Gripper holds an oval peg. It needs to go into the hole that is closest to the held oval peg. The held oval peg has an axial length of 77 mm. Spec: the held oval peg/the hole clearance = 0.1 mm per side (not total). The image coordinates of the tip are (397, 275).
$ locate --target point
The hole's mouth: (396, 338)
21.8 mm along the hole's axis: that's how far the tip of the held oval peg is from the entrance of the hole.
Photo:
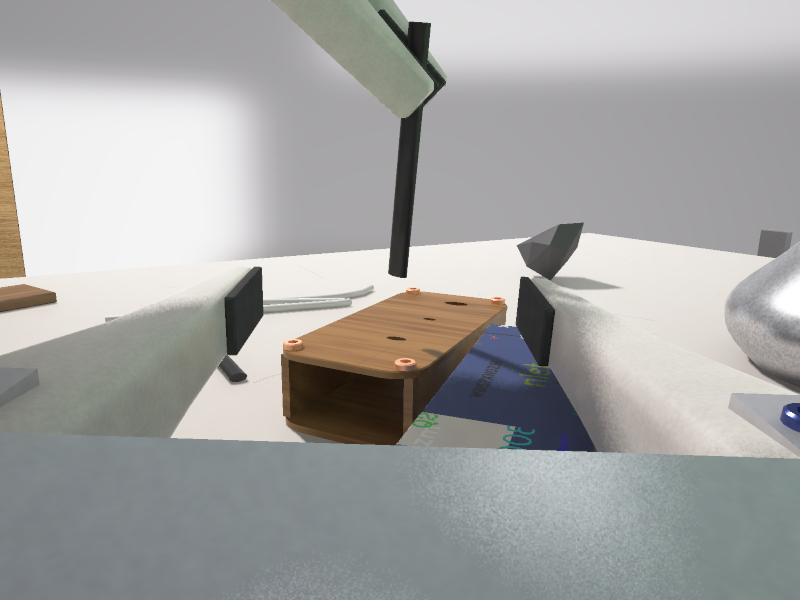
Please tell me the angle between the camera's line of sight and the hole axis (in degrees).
73 degrees

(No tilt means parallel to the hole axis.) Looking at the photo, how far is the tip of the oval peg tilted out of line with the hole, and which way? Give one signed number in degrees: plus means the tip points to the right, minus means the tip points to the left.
-4°

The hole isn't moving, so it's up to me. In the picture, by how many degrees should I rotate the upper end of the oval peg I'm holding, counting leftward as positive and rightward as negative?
4°

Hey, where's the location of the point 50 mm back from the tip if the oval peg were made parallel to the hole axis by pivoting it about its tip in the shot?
(399, 120)

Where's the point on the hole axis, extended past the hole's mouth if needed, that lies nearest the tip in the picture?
(397, 276)

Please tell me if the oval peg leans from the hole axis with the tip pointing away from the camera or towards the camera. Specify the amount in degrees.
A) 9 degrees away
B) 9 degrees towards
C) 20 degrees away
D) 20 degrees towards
A

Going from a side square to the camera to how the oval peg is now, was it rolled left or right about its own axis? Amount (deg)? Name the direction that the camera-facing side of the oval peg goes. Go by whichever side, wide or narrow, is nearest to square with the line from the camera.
Left, 30 degrees

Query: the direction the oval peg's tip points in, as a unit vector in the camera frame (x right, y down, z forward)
[-0.09, 0.92, 0.38]

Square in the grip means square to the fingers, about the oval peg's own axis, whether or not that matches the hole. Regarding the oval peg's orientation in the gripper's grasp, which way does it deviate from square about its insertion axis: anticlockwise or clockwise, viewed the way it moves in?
Clockwise

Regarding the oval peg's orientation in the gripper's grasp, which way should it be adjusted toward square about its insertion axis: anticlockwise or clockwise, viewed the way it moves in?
Anticlockwise

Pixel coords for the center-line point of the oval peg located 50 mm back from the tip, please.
(411, 121)

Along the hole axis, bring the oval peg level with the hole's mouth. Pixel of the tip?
(396, 337)
